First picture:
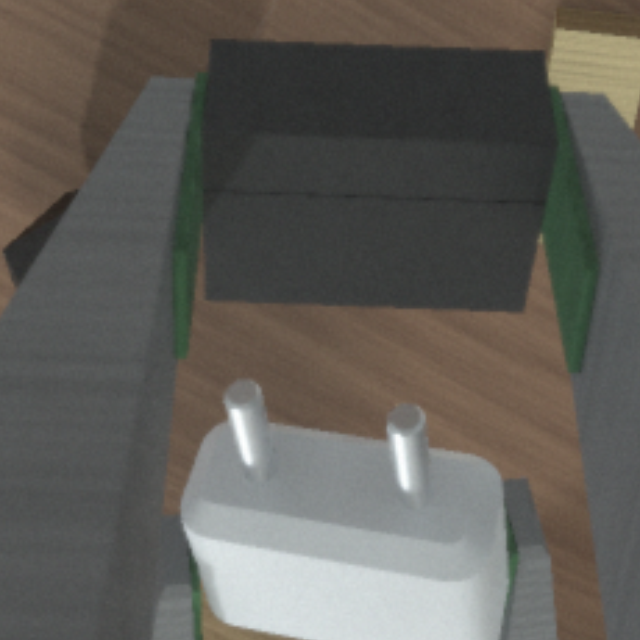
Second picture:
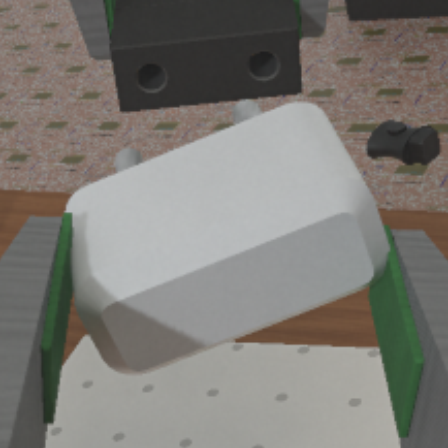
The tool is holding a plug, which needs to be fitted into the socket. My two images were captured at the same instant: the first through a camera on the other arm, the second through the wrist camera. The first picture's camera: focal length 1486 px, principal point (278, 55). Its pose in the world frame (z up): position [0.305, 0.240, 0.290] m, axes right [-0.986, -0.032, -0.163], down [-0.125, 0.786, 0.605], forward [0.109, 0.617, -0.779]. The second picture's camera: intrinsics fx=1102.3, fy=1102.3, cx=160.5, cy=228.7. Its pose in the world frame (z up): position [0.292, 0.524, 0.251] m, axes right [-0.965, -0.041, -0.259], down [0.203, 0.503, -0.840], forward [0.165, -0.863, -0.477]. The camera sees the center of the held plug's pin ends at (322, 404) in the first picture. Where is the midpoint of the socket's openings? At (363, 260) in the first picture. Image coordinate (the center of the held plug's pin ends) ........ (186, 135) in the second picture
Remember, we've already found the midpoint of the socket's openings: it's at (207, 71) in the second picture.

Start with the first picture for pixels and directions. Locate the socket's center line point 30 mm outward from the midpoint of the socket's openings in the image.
(348, 429)
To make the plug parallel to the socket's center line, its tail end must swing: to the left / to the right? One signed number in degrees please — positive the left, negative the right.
+9
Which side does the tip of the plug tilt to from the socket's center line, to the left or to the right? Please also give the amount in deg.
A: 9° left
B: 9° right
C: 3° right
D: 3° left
A
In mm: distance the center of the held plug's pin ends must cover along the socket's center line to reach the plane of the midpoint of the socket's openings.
23 mm
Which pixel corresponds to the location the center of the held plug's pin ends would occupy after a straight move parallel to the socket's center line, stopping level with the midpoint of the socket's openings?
(331, 269)
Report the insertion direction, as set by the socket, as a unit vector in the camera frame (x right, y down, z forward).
[0.02, -0.74, -0.67]
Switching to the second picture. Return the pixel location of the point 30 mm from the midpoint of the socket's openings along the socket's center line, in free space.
(209, 163)
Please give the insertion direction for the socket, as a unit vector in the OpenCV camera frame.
[0.02, -0.56, 0.83]
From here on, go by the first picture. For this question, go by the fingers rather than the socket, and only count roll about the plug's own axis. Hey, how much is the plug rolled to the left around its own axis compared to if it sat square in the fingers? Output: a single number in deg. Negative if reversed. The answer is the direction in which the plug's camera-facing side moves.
+23
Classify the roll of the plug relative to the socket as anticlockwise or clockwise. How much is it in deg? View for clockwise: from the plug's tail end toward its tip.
anticlockwise, 14°
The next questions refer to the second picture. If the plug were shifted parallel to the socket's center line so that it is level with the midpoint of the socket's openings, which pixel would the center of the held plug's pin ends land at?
(187, 66)
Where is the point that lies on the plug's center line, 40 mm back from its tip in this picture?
(236, 286)
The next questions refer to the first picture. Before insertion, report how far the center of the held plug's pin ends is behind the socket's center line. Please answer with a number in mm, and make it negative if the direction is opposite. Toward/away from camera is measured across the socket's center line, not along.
-2
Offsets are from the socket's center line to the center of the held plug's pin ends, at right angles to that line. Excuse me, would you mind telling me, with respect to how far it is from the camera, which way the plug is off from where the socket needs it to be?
Too near the camera
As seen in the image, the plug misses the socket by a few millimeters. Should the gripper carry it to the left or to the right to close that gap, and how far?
To the right, 3 mm
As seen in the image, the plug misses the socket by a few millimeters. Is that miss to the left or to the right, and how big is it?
To the left, 3 mm
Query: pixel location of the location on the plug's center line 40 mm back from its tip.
(357, 589)
